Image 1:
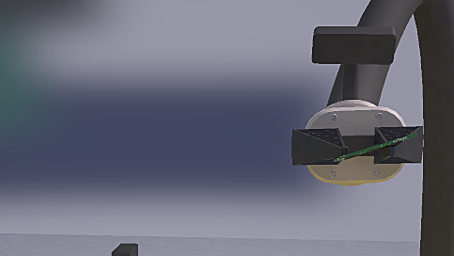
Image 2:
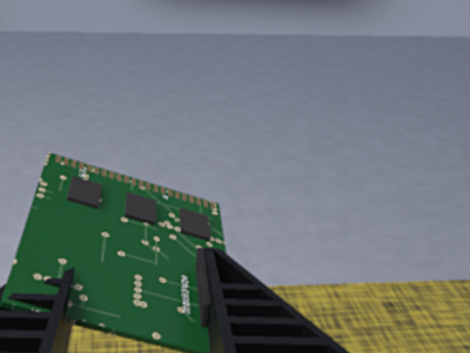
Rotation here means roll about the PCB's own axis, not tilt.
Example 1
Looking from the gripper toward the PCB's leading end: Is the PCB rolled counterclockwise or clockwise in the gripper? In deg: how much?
Clockwise, 17°

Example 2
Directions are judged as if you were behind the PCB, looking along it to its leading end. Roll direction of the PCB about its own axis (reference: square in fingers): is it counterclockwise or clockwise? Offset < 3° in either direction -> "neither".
Clockwise

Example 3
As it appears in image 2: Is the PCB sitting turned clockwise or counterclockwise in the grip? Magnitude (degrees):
Clockwise, 17°
